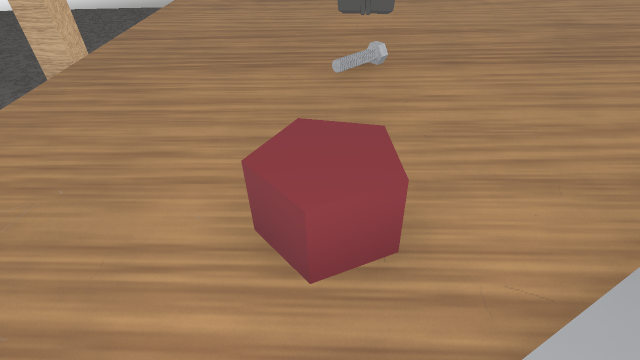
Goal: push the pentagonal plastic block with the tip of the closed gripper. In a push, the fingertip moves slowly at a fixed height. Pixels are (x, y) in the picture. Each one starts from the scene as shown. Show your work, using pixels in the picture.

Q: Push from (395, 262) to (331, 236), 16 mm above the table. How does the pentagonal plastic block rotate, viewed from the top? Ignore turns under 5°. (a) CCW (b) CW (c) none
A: Center of mass: (327, 191)
Looking along the push, its line passes 20 mm left of the center of mass.
Pushing on the left turns it clockwise.
Answer: b

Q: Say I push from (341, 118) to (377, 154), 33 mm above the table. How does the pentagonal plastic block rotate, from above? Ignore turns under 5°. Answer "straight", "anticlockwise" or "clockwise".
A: Center of mass: (327, 191)
Looking along the push, its line passes 27 mm left of the center of mass.
Pushing on the left turns it clockwise.
Answer: clockwise
